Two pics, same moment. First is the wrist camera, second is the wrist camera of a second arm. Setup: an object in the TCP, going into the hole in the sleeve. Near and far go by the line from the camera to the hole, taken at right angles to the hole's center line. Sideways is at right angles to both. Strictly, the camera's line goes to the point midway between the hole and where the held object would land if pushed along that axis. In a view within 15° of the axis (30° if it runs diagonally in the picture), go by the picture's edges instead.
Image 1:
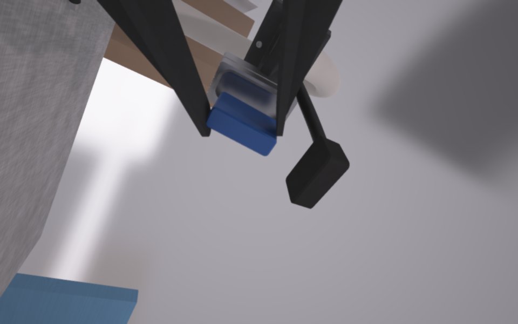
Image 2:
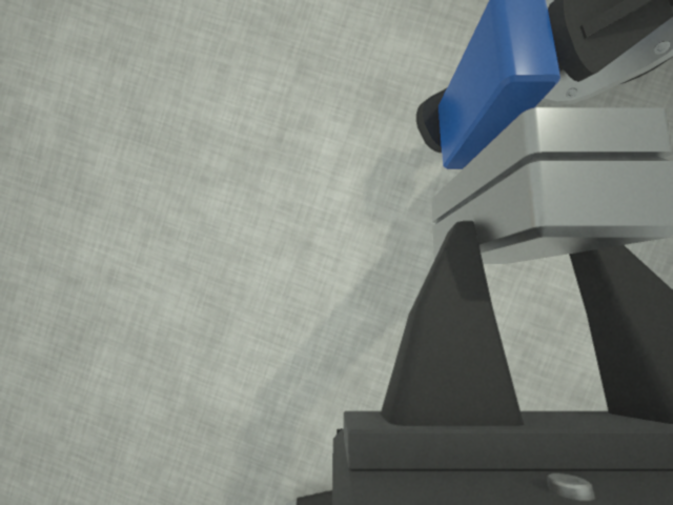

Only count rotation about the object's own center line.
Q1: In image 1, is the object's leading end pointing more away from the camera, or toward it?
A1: Away

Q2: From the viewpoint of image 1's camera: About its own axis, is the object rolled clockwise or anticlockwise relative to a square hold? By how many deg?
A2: Clockwise, 30°

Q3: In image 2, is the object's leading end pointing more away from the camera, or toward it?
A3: Toward
